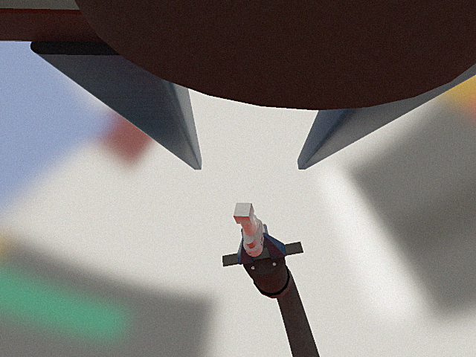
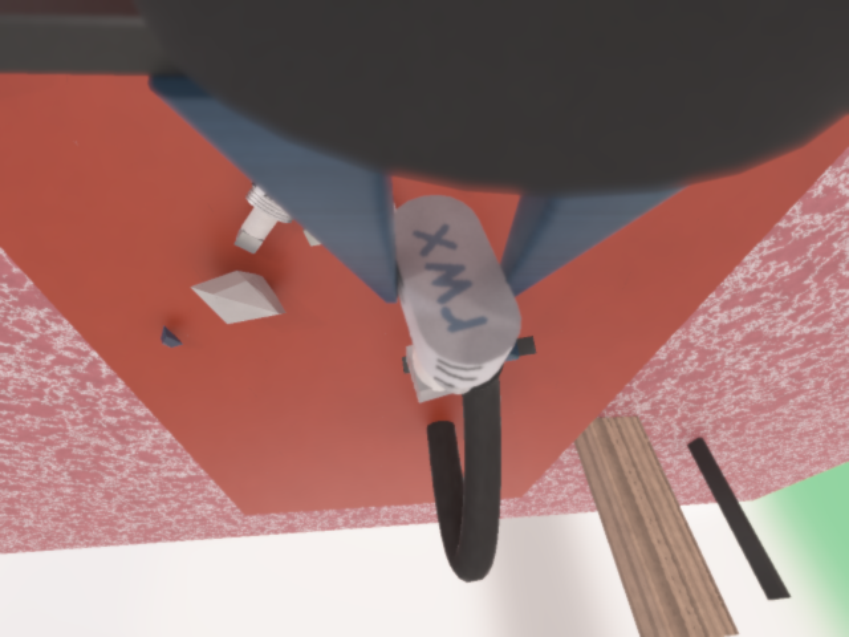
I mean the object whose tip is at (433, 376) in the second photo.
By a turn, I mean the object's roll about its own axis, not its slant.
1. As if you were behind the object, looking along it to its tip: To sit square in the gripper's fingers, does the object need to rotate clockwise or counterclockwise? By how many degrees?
clockwise, 16.0°

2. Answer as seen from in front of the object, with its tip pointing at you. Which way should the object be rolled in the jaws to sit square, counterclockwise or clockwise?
counterclockwise

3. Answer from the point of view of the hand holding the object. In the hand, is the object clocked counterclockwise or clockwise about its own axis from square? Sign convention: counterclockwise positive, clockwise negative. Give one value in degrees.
16.0

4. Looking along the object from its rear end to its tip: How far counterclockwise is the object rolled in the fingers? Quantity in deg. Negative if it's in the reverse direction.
16.0
